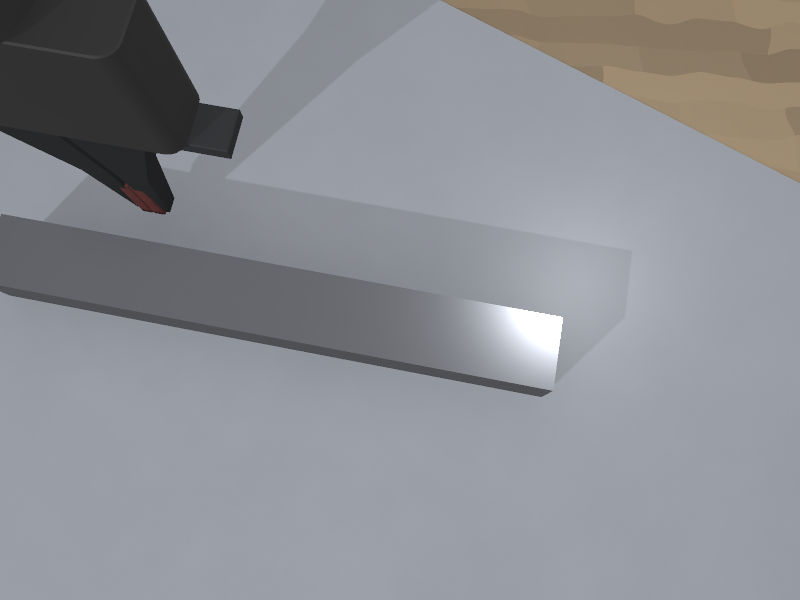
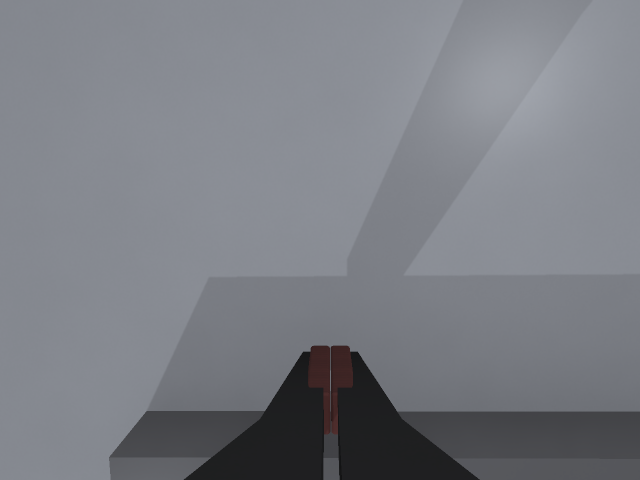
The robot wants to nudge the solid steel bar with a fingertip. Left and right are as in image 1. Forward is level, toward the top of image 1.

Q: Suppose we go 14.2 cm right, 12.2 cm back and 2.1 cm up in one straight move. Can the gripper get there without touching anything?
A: No
